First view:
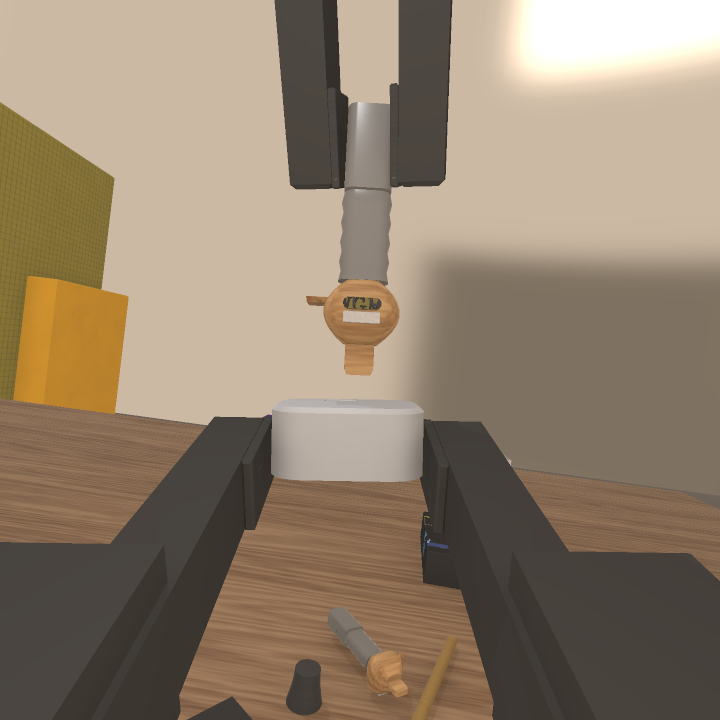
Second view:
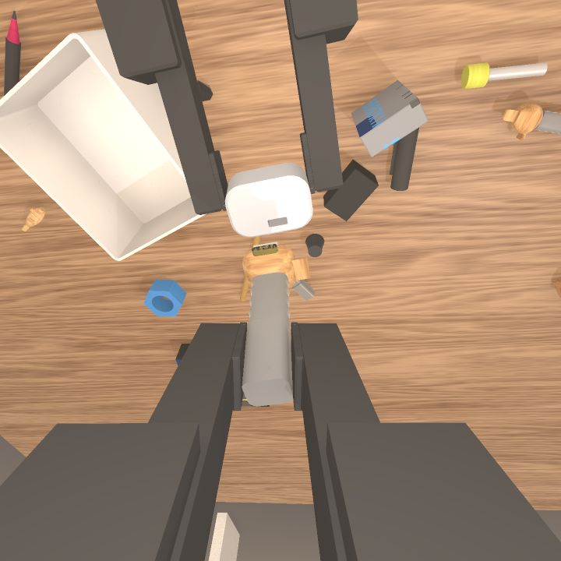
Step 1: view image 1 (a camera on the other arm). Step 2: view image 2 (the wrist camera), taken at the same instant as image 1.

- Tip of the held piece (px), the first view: (358, 375)
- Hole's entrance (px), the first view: (340, 400)
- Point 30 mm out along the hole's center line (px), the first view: (342, 286)
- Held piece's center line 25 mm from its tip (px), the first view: (362, 285)
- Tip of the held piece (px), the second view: (271, 245)
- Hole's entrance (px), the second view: (277, 222)
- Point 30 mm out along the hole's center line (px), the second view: (280, 261)
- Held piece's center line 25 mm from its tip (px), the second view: (270, 281)
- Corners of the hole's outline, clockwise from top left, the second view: (267, 220), (286, 217), (287, 224), (269, 227)
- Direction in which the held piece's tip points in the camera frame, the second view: [-0.01, -0.63, 0.78]
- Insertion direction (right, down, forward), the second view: [-0.04, -0.61, 0.79]
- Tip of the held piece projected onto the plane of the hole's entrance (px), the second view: (270, 237)
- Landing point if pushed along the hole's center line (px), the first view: (357, 398)
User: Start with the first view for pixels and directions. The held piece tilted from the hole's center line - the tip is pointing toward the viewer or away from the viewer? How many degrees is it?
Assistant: 1° toward
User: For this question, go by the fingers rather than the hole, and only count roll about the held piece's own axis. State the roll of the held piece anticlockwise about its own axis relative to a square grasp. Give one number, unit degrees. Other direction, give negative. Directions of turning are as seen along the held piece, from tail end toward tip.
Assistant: 12
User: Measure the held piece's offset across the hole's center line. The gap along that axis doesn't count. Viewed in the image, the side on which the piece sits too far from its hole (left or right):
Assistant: Right
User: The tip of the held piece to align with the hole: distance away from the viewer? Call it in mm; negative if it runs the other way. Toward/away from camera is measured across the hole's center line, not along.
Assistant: -6.6
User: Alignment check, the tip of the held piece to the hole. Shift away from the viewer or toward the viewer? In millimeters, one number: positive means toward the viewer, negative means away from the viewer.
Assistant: 6.6
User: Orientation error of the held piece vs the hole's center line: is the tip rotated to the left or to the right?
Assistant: Left
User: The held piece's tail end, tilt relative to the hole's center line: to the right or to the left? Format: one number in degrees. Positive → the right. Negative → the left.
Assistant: 2
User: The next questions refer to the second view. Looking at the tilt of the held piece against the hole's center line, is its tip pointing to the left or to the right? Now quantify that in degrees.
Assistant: 2° right
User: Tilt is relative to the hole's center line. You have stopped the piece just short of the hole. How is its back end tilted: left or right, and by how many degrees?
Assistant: Left, 2°
